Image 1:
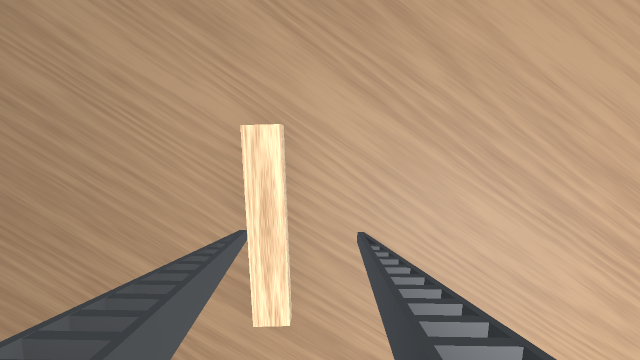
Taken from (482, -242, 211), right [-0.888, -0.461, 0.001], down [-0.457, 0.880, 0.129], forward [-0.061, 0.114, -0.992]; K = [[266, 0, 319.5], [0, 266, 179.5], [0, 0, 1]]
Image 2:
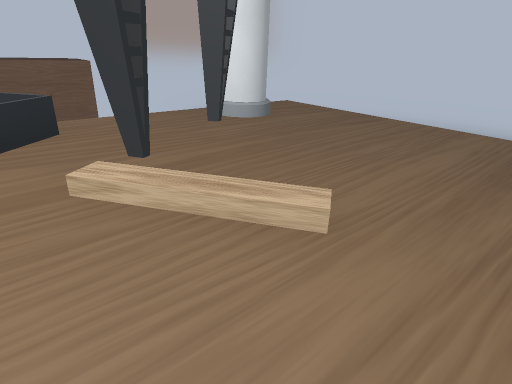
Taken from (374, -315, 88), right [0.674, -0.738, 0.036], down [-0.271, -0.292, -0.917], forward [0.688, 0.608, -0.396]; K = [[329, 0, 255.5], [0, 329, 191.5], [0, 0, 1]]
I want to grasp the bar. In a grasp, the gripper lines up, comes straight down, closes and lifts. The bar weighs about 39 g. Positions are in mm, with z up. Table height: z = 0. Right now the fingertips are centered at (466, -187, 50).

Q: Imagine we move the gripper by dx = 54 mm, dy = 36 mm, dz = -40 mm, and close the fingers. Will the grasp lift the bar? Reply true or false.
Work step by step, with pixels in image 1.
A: Open fingertips: (178, 226) and (267, 227)
Their height above the table: 11 mm
Way in: a finger hits the bar at (272, 225).
Answer: false

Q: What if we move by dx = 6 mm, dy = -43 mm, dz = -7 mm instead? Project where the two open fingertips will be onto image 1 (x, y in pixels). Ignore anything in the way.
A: (270, 167) and (379, 169)

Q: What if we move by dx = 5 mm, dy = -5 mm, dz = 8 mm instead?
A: (239, 228) and (356, 230)

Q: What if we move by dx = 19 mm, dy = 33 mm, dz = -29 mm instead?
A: (215, 248) and (308, 249)

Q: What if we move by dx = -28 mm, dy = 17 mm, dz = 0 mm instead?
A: (275, 277) and (383, 278)

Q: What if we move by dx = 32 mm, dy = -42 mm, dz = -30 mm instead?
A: (242, 150) and (339, 152)

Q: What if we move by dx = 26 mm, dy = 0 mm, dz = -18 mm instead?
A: (219, 209) and (319, 210)
